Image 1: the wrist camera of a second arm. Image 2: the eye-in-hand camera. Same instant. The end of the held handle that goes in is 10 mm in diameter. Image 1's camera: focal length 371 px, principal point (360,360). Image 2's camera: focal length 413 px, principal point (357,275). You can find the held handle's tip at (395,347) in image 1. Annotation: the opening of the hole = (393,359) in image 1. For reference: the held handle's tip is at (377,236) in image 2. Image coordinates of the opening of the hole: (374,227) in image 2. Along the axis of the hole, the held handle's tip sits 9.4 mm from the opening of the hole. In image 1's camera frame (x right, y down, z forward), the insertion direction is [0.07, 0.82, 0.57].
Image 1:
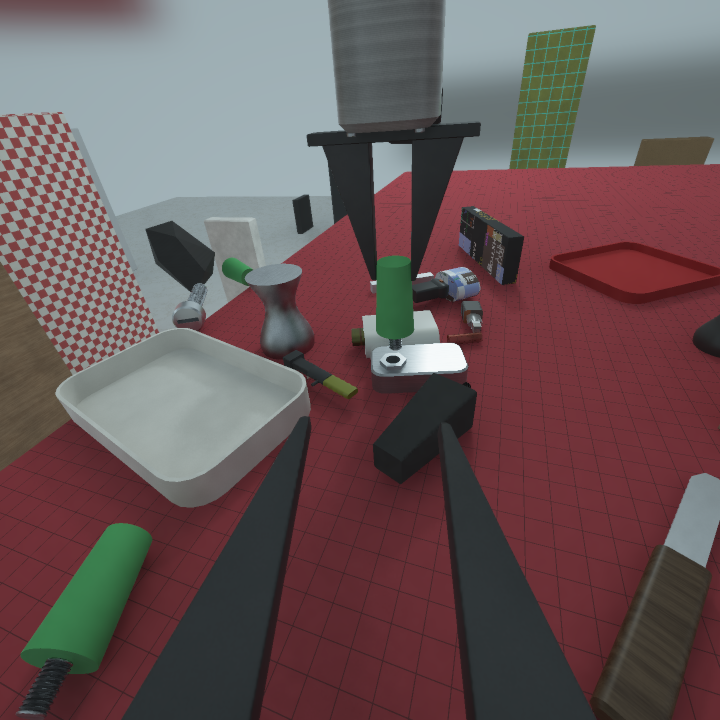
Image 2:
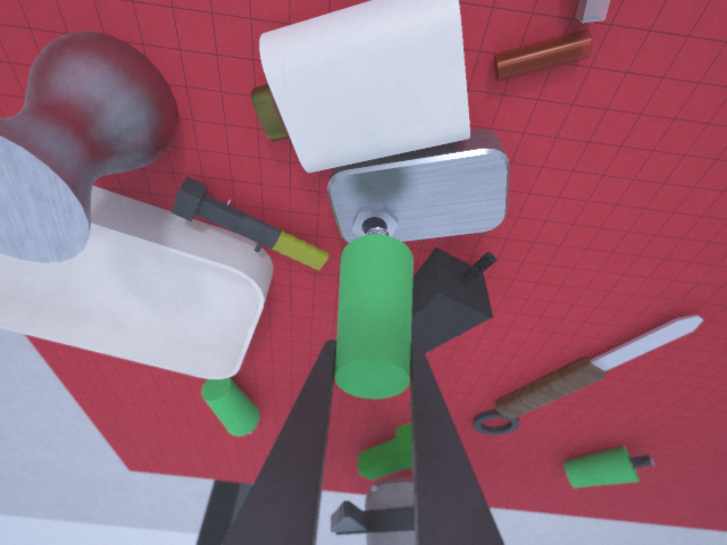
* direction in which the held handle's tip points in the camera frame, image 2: [0.06, -0.71, 0.70]
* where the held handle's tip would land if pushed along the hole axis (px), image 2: (378,222)
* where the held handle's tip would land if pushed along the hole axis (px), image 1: (395,357)
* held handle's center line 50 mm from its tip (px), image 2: (373,334)
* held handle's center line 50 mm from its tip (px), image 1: (394,285)
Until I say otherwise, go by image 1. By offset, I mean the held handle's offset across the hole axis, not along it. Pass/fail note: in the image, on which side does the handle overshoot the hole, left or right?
Right
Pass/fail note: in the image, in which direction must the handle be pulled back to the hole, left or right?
Left
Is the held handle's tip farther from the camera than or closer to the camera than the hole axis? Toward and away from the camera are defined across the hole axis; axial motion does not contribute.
farther
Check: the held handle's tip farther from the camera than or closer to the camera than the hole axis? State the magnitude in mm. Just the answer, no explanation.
farther, 3 mm
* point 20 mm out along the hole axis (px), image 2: (373,258)
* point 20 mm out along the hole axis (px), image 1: (392,337)
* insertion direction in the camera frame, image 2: [0.06, -0.71, 0.71]
